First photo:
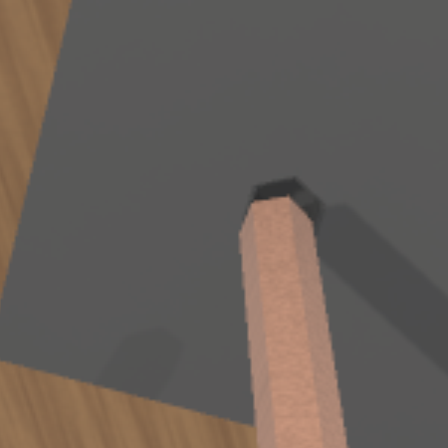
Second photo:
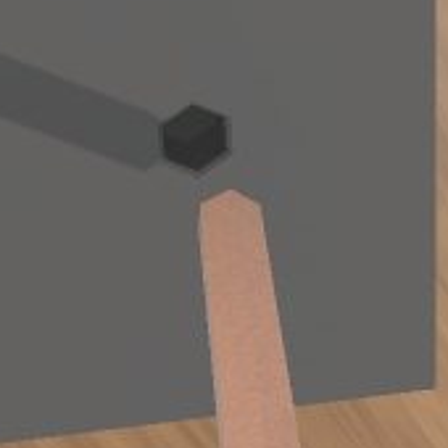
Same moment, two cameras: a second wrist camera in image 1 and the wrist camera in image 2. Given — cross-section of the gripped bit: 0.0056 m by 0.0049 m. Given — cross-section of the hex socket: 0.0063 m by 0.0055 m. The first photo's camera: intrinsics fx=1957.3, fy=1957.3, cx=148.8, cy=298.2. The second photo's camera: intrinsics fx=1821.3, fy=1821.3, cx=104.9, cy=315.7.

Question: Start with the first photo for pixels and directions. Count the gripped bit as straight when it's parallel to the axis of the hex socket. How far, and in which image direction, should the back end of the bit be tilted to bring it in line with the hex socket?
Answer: 6° to the left
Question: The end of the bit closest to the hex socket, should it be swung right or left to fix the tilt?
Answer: It should be swung right.
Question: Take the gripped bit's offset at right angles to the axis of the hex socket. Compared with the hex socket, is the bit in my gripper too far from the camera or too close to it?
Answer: It's too close to the camera.
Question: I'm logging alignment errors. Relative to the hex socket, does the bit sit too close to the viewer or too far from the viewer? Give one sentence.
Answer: It sits too close to the viewer.
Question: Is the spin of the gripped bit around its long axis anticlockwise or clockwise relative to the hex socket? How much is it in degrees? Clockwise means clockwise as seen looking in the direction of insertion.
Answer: 5° clockwise
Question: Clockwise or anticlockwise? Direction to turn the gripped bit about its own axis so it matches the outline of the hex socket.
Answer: Anticlockwise
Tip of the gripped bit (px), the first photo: [275, 225]
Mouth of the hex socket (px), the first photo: [283, 214]
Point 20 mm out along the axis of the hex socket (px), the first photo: [273, 336]
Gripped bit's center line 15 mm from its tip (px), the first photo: [287, 323]
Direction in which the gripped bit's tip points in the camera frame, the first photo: [0.00, -0.49, 0.87]
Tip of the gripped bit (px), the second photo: [229, 218]
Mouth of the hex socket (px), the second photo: [195, 139]
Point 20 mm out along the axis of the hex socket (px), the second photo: [232, 241]
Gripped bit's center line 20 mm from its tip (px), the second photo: [245, 341]
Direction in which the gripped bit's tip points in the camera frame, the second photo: [0.00, -0.49, 0.87]
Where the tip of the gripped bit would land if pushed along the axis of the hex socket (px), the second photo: [212, 173]
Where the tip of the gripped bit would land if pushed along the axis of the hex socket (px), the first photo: [279, 174]
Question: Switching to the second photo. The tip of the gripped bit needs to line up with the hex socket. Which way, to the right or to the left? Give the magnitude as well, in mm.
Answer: 0.4 mm left
